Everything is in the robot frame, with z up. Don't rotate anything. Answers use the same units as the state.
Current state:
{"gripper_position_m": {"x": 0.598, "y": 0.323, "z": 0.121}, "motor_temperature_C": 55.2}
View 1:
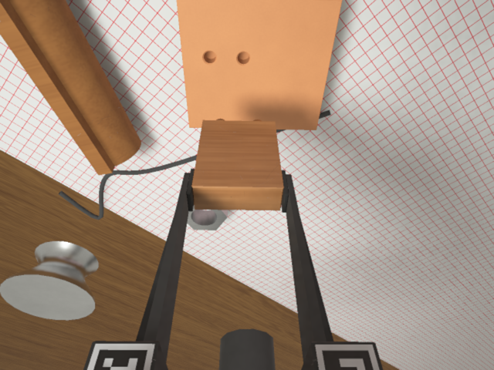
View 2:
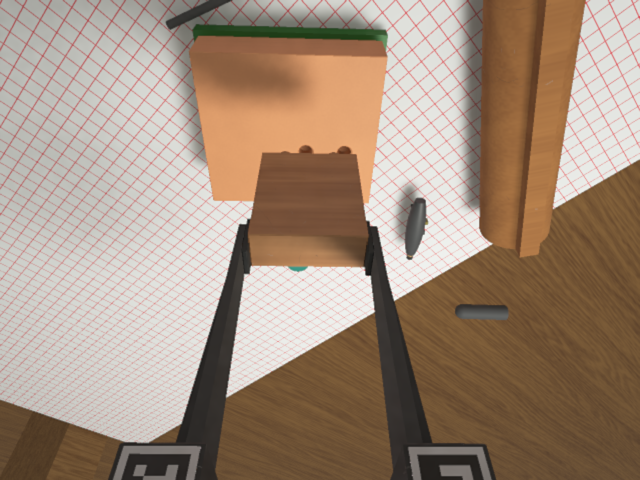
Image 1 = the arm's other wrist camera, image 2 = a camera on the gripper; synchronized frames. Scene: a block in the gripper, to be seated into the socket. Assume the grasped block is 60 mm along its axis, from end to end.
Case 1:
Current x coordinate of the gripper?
0.598 m
